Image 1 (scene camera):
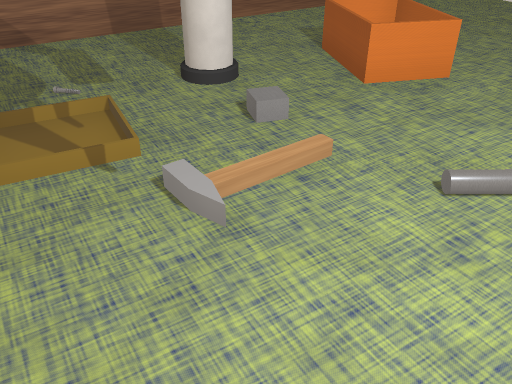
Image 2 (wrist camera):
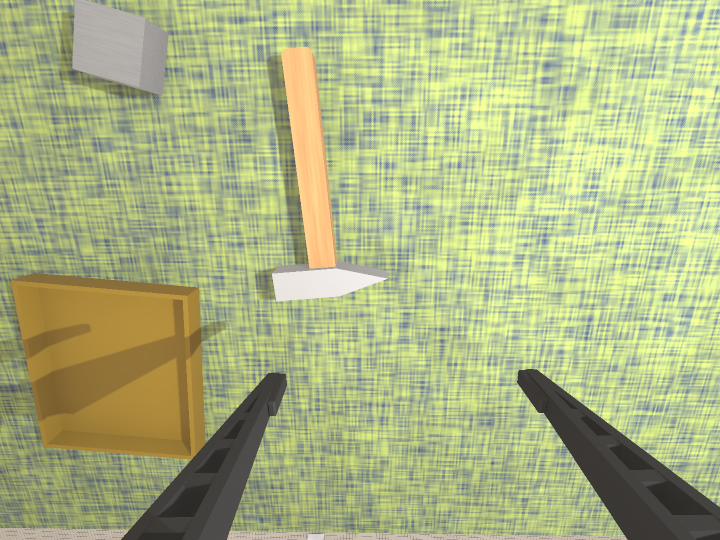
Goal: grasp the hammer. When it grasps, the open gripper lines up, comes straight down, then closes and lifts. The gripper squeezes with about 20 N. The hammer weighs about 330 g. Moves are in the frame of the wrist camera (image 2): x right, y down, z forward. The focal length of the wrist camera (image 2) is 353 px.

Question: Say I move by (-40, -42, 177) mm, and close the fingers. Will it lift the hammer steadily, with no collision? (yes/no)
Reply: yes

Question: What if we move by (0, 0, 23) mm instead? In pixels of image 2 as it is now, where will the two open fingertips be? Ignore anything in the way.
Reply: (299, 361) and (490, 359)

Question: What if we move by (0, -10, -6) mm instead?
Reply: (283, 351) and (525, 348)

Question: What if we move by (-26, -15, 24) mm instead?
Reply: (233, 320) and (423, 317)

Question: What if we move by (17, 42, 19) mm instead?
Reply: (342, 474) and (539, 472)
